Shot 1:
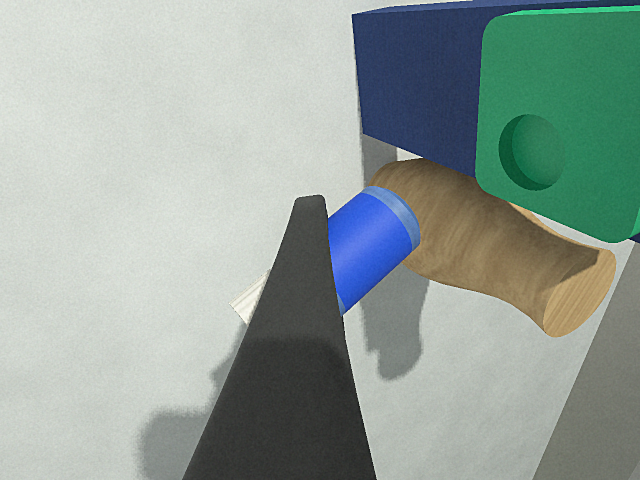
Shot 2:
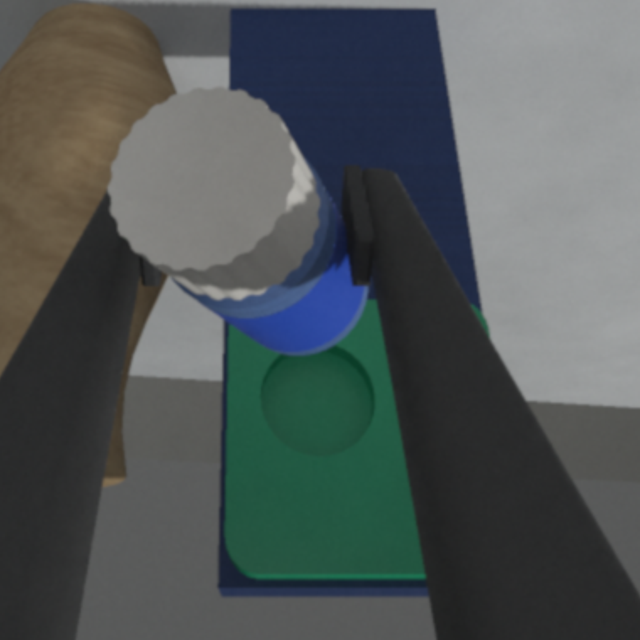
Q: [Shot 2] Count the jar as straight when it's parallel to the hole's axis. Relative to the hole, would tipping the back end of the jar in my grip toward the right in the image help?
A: Yes
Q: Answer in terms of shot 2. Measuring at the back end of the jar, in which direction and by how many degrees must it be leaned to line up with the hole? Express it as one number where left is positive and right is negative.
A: -13°
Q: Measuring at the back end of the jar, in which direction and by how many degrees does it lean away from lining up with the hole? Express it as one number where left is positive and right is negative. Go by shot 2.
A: +13°
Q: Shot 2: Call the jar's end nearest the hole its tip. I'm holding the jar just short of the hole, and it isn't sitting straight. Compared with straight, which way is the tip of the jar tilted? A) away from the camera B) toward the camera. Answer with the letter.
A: A
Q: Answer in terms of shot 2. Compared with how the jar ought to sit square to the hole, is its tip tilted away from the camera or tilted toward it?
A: Away from the camera
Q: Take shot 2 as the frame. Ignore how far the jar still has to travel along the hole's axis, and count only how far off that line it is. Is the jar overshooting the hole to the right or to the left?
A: left
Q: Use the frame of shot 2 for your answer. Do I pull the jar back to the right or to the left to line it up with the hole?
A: right
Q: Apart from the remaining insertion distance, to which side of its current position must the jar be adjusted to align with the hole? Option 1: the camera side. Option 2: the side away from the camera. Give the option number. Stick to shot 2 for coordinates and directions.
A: 1
